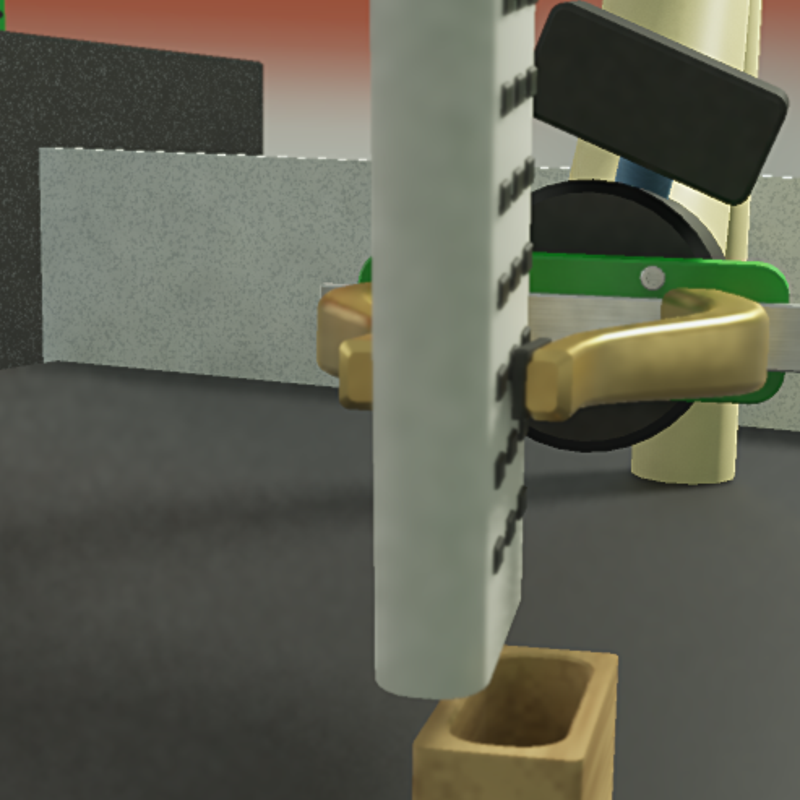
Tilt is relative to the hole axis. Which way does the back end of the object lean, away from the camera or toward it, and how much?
Toward the camera, 8 degrees.

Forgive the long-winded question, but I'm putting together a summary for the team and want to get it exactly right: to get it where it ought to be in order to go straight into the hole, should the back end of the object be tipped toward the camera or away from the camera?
Away

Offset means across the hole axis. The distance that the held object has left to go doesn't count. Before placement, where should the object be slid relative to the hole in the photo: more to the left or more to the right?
It should be slid more to the right.

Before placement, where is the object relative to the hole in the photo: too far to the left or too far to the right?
It's too far to the left.

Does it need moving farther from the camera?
Yes.

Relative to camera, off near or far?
Near

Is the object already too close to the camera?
Yes
